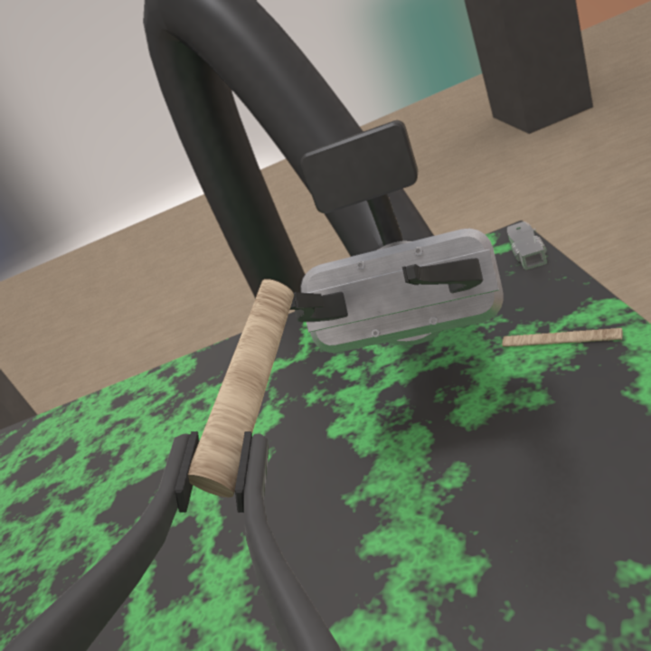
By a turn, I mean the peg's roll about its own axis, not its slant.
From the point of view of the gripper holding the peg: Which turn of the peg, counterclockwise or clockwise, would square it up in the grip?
Counterclockwise
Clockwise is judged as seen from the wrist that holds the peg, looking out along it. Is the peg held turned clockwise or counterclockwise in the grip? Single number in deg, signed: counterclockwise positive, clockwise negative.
-26.8
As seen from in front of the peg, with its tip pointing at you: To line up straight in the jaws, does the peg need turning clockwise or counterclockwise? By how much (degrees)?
Clockwise, 26.8°
